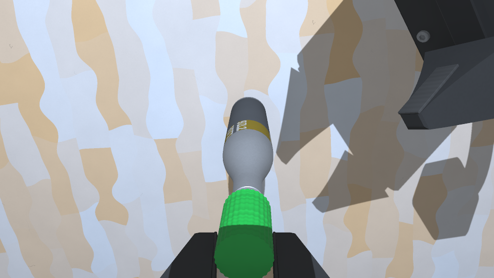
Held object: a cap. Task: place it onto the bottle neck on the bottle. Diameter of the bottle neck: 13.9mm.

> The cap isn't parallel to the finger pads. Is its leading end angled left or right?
right
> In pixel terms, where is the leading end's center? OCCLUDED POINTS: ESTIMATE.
(246, 209)
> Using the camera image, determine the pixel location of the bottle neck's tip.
(247, 200)
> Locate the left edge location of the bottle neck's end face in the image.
(231, 200)
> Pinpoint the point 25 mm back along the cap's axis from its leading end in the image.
(244, 250)
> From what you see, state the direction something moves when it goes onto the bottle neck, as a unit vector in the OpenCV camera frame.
[0.01, -0.33, 0.94]
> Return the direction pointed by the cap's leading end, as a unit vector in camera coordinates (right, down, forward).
[0.04, -0.33, 0.94]
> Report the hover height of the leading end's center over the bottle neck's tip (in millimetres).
7.7 mm
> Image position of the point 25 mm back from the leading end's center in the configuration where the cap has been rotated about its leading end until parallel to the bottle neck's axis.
(246, 250)
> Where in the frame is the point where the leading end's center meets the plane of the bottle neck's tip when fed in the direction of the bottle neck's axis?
(247, 200)
